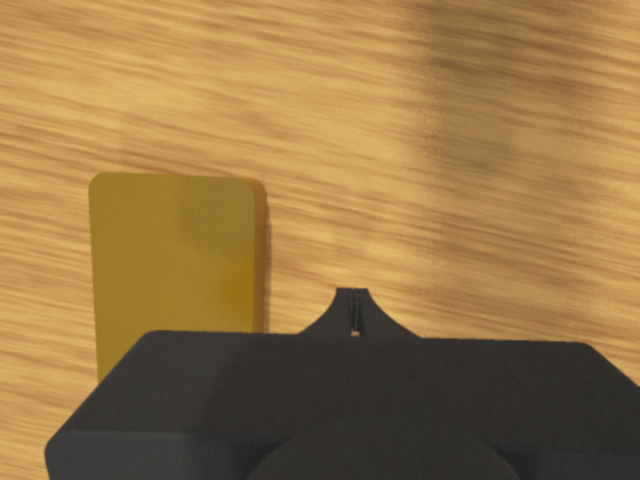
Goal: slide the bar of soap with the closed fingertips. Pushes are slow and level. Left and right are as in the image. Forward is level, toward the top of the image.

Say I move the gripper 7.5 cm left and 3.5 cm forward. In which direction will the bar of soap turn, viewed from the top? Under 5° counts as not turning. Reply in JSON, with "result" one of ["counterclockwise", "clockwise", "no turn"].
{"result": "counterclockwise"}
